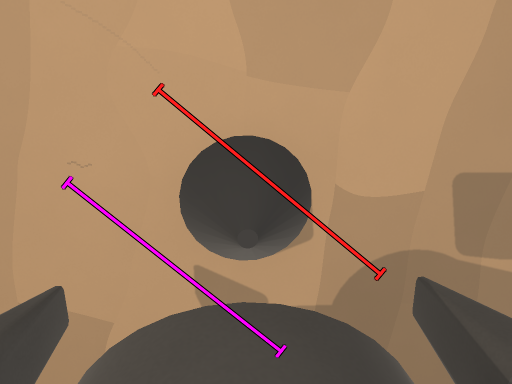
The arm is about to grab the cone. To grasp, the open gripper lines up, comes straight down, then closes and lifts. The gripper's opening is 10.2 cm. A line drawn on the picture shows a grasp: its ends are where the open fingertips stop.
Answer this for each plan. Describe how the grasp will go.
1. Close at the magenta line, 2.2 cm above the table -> The fingers miss it, and close on air.
